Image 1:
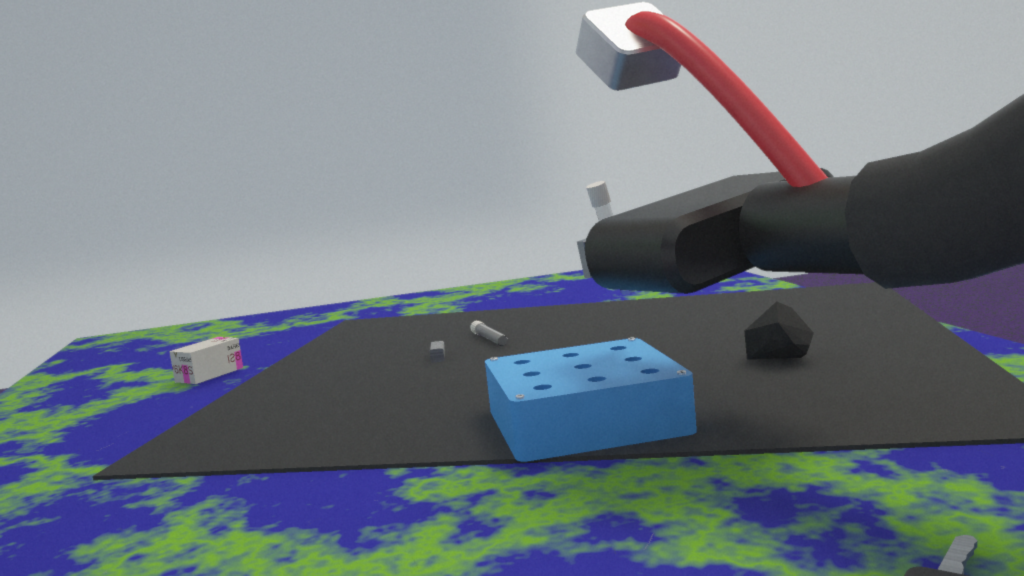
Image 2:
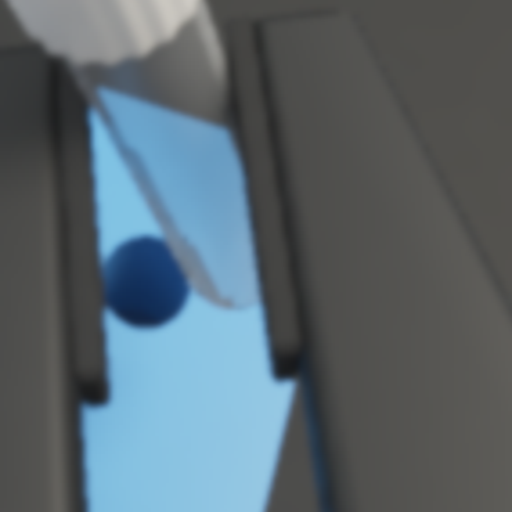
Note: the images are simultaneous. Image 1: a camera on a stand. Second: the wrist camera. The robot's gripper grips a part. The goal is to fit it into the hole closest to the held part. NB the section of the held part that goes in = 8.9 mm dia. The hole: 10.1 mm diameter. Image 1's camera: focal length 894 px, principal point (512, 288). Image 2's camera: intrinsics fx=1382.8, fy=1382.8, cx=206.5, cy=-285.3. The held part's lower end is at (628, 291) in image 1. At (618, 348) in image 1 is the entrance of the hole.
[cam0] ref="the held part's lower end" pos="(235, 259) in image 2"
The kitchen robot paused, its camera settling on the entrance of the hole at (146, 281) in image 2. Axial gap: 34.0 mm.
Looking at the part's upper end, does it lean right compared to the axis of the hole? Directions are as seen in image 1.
No

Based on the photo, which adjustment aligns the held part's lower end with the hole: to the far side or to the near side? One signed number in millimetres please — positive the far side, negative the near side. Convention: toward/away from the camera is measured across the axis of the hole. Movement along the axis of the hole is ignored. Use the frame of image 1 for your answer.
3

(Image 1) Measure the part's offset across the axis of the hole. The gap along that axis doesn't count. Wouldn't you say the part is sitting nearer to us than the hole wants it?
Yes

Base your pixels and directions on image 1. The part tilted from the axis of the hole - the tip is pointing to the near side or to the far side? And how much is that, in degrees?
8° to the far side

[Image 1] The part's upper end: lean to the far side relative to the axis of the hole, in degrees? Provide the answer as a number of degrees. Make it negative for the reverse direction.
-8
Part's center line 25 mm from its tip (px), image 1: (616, 252)
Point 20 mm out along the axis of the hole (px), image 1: (615, 315)
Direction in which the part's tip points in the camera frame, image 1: [0.31, 0.91, 0.27]
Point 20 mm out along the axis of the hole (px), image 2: (160, 221)
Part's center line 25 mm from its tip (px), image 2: (191, 158)
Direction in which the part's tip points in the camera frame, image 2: [0.14, 0.60, 0.78]
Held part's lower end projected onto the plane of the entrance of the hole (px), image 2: (196, 357)
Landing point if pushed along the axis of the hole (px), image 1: (633, 348)
